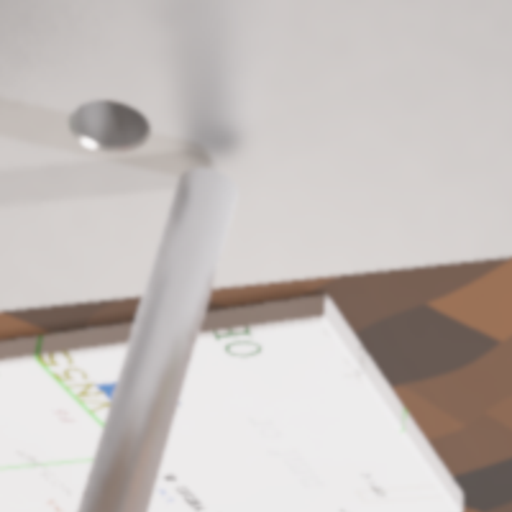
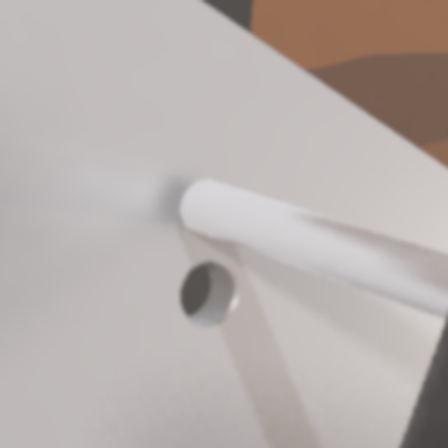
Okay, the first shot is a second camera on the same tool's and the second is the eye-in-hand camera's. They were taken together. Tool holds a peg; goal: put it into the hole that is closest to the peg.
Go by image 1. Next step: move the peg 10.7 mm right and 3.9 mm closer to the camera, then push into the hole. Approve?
Not yet. That move goes the wrong way. Swing the peg's back end 7° right, pivoting on its leading end. Move the peg 10.7 mm left and 3.9 mm closer to the camera. Then guide it straight in.
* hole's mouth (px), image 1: [109, 126]
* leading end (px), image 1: [208, 188]
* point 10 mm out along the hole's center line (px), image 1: [95, 208]
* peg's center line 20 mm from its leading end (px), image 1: [159, 352]
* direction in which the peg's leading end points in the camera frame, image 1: [0.29, -0.85, 0.45]
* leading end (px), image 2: [203, 205]
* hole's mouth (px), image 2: [209, 293]
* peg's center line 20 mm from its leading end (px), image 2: [303, 239]
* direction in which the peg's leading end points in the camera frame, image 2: [-0.71, -0.10, 0.70]
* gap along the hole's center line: 2.8 mm
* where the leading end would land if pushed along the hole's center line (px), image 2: [191, 203]
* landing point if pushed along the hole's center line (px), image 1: [211, 165]
